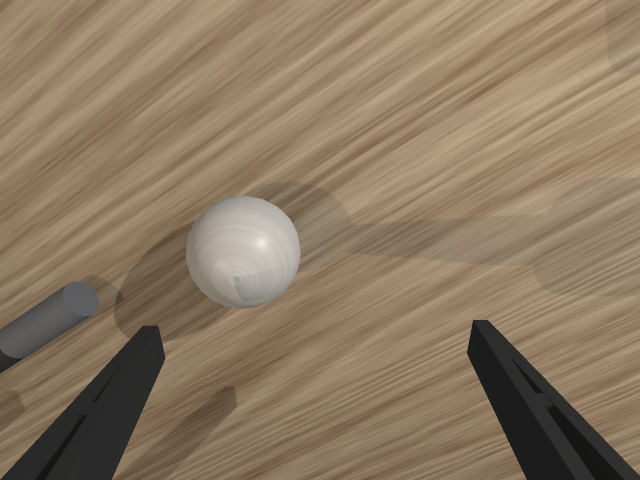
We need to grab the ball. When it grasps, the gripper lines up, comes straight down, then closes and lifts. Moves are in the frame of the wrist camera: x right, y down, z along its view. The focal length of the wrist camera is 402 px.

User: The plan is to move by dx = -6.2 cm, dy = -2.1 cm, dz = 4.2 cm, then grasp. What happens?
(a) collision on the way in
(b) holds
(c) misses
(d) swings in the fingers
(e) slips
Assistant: a
